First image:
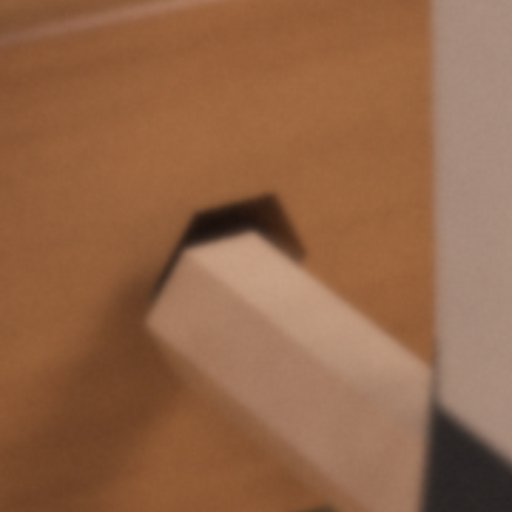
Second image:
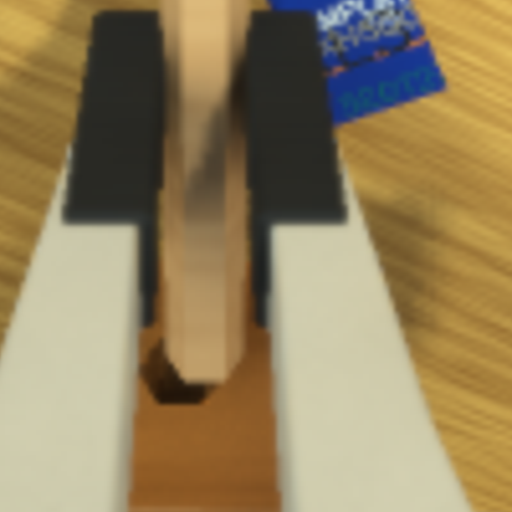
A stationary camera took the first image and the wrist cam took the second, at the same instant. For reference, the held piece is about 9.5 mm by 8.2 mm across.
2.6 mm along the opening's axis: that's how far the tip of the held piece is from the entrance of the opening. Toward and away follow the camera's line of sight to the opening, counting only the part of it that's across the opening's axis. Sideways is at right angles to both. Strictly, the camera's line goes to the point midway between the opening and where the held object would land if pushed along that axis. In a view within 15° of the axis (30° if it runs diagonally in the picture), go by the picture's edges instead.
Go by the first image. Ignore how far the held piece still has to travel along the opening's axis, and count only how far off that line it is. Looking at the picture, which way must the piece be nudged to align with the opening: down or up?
Up
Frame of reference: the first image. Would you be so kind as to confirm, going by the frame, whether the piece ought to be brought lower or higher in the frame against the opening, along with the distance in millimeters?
Higher, 1.8 mm
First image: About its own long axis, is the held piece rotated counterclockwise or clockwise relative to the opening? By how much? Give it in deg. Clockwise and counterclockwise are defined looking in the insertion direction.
Counterclockwise, 1.1 degrees
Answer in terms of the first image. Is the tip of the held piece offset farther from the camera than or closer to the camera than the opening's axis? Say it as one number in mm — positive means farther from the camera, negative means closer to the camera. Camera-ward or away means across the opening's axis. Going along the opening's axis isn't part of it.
-2.3
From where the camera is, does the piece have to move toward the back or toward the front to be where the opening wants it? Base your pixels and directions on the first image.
back
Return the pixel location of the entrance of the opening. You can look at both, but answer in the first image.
(229, 276)
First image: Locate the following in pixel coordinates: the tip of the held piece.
(213, 302)
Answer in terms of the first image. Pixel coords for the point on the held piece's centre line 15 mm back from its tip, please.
(363, 424)
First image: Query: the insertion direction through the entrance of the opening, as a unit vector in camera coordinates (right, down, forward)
[-0.48, -0.41, 0.77]
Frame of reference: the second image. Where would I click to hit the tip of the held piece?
(204, 355)
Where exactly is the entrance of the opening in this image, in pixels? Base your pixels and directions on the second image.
(181, 369)
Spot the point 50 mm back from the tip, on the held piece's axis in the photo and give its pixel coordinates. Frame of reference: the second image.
(204, 8)
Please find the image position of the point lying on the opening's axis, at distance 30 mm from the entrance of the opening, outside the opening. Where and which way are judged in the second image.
(178, 178)
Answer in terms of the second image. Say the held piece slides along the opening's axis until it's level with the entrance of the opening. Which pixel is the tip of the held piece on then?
(204, 371)
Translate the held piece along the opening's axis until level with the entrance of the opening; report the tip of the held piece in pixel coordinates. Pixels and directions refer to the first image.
(188, 283)
